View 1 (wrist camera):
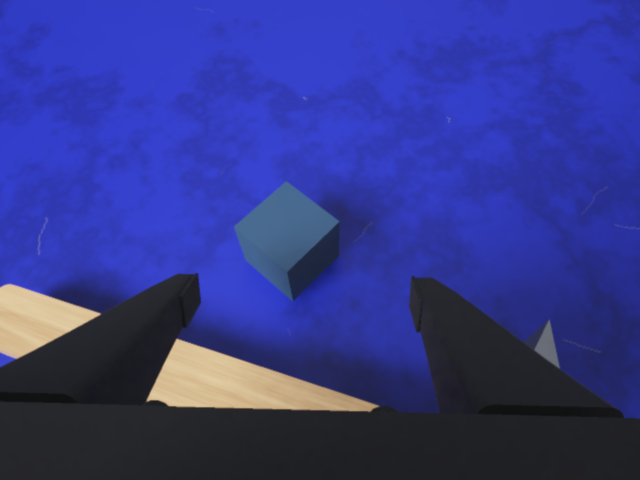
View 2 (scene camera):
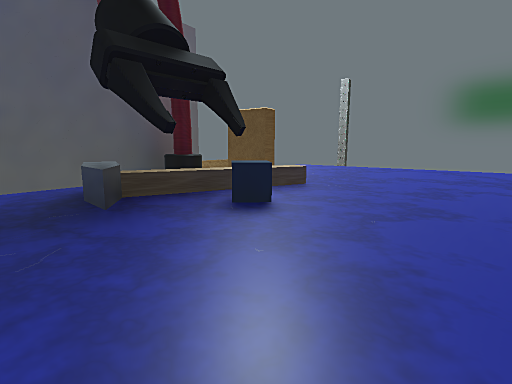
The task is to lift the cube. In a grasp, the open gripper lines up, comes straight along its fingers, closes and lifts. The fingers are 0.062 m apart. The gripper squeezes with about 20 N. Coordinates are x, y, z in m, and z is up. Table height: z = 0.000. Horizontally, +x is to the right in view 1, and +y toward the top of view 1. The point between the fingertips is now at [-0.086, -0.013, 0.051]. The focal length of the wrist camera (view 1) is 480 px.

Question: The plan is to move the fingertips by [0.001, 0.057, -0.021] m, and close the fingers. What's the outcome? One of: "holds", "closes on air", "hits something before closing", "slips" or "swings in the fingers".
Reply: slips
